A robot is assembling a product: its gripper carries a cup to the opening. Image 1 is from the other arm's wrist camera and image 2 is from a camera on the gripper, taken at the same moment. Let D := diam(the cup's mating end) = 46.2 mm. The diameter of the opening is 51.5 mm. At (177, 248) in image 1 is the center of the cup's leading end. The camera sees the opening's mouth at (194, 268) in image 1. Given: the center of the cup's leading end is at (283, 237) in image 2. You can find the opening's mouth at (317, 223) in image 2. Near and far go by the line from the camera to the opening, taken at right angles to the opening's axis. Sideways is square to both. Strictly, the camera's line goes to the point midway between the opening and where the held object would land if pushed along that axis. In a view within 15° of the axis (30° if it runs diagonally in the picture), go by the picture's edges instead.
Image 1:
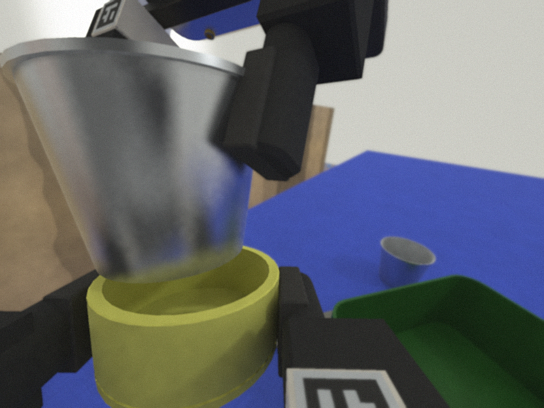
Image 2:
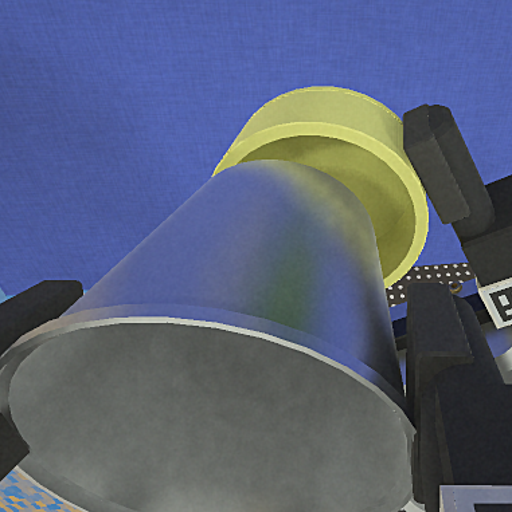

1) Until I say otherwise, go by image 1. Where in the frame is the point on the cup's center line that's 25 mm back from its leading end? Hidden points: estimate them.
(169, 177)

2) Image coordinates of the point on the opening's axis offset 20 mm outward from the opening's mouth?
(192, 211)

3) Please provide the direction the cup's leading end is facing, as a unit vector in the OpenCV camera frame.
[0.02, 0.98, 0.19]

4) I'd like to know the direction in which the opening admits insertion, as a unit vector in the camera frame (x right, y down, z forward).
[-0.02, 0.99, 0.15]

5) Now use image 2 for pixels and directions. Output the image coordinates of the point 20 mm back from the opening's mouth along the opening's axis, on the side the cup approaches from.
(304, 277)

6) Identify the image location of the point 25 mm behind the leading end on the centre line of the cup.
(256, 319)

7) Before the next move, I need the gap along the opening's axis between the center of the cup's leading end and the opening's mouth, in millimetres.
5.8

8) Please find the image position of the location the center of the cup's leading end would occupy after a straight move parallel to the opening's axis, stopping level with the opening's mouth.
(287, 224)

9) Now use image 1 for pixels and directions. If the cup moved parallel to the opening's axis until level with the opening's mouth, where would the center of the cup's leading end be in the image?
(177, 264)

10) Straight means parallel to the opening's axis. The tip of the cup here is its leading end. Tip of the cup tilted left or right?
Right

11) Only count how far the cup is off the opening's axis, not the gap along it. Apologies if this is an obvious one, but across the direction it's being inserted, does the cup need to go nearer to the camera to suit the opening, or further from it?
nearer

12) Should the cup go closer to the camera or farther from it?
Closer

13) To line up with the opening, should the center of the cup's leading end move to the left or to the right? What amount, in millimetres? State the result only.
5.4 mm right

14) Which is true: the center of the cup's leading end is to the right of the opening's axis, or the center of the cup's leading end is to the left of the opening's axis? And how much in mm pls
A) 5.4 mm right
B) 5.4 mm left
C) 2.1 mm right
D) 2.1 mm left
B

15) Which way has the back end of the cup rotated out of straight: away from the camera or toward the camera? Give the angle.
Toward the camera, 2°

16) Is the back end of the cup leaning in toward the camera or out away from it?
toward

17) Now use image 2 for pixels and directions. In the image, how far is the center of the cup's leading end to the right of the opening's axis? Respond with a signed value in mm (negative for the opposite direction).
-7.4

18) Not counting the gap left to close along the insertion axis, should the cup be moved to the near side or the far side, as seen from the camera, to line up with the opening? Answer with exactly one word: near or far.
near

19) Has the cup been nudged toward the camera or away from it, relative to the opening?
Away from it
